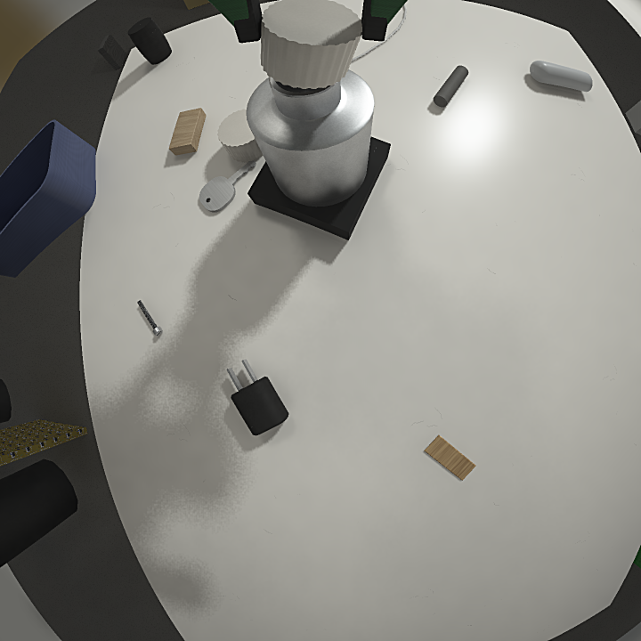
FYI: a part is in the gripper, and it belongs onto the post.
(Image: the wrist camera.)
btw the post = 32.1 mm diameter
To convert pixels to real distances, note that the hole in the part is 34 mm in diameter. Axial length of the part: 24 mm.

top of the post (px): (304, 73)
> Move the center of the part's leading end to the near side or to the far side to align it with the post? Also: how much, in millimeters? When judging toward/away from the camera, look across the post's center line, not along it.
near side, 0.7 mm
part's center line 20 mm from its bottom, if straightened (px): (298, 25)
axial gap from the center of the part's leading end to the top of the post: 7.5 mm
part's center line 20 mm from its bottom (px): (311, 26)
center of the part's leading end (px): (305, 60)
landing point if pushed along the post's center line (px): (307, 72)
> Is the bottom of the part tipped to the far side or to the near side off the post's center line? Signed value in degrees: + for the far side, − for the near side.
4.0
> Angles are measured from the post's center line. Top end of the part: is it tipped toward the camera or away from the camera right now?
toward
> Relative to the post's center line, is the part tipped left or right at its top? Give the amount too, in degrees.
right, 13.6°
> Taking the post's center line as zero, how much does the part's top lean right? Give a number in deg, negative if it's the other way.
13.6
